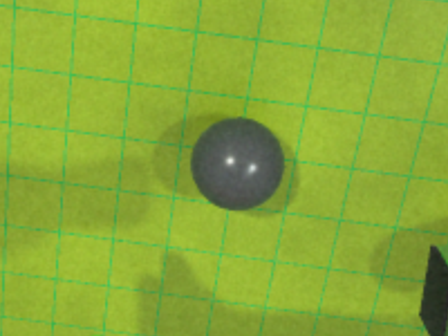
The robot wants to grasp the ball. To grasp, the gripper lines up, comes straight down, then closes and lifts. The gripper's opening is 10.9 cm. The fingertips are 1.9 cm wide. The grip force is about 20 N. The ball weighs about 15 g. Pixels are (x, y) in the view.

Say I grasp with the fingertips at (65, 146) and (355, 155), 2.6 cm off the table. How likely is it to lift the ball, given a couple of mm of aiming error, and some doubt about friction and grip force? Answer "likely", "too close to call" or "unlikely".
too close to call
